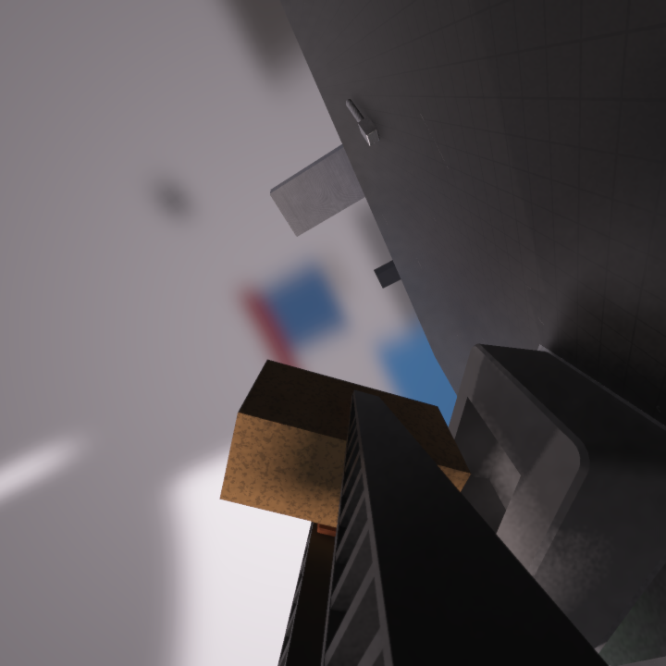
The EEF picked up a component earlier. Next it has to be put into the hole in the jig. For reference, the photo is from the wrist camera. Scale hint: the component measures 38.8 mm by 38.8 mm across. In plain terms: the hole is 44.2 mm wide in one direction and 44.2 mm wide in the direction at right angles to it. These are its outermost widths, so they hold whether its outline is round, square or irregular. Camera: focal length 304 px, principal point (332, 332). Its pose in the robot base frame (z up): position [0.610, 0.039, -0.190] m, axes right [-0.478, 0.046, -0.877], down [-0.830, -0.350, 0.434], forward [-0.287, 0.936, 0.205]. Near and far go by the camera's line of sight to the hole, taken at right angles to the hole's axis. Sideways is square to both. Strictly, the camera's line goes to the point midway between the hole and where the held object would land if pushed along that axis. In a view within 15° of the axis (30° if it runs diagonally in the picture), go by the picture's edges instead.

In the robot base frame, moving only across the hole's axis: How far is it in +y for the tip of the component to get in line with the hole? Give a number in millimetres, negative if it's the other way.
-3
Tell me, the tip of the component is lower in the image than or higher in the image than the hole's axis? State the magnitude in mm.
1 mm lower
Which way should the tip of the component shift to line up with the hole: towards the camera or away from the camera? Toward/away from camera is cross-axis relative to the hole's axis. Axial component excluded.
Towards
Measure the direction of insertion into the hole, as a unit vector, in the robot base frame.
[-0.57, 0.00, -0.82]
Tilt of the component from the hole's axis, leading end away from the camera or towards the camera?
Away
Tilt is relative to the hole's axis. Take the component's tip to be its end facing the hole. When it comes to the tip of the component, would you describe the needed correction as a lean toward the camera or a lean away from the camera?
Toward
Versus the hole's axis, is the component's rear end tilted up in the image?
Yes
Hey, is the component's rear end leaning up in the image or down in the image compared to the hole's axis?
Up
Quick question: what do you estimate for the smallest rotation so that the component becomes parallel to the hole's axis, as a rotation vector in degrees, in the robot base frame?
[0, -10, 0]
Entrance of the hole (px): (473, 474)
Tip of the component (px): (432, 471)
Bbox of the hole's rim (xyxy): [444, 396, 520, 570]
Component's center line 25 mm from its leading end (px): (375, 456)
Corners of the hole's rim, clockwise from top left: (467, 396), (520, 475), (480, 570), (444, 473)
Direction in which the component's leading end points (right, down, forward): [0.96, 0.27, 0.06]
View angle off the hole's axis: 65 degrees
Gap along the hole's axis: 15 mm
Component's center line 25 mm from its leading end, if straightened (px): (372, 464)
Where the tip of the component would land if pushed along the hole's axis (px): (467, 475)
